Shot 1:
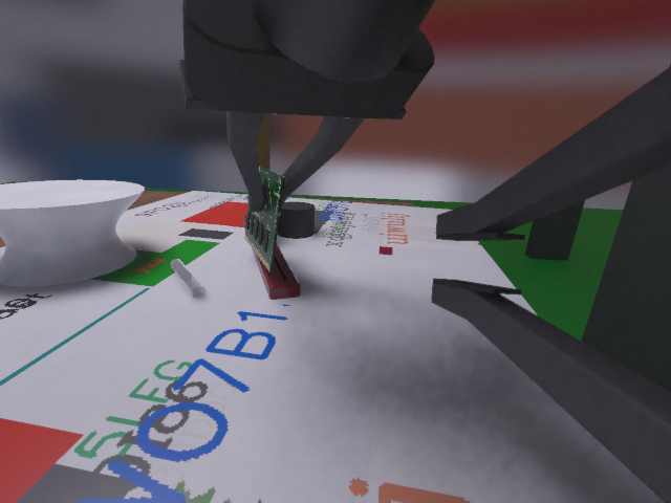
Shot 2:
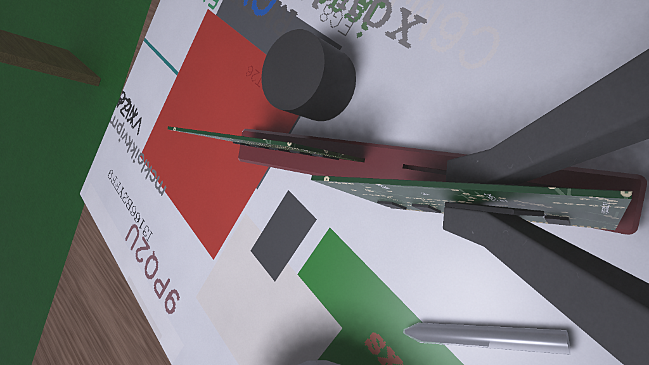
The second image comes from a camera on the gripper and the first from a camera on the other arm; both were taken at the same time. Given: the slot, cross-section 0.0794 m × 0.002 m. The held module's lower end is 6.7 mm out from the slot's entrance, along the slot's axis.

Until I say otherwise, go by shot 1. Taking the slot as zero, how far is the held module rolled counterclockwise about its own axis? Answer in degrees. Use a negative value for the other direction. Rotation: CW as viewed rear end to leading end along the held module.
6
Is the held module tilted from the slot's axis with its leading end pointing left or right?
Left
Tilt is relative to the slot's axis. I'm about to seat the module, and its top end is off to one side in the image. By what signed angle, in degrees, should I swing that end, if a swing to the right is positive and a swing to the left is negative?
-8°
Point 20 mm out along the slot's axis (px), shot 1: (275, 234)
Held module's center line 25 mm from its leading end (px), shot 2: (470, 205)
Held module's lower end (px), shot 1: (256, 253)
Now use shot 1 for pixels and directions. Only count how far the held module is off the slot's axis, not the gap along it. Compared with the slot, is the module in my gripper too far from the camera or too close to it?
It's too close to the camera.
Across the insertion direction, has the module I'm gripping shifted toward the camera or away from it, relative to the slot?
It has shifted toward the camera.
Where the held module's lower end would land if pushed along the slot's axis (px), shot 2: (490, 215)
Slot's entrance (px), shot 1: (275, 259)
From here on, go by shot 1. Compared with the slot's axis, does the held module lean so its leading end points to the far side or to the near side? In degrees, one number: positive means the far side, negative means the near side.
-2
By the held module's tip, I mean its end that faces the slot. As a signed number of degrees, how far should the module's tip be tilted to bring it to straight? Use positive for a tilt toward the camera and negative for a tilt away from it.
-2°
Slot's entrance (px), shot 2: (494, 179)
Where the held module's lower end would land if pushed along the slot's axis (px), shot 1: (256, 261)
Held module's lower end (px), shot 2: (486, 215)
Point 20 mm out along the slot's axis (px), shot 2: (482, 176)
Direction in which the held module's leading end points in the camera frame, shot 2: [0.55, 0.20, 0.81]
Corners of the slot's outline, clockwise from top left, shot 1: (266, 244), (268, 244), (286, 279), (283, 280)
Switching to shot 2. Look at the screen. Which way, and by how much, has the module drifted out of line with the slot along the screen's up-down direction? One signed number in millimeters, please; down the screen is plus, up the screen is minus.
+14 mm
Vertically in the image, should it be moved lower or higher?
Higher
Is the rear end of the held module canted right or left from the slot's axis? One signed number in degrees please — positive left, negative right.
-1
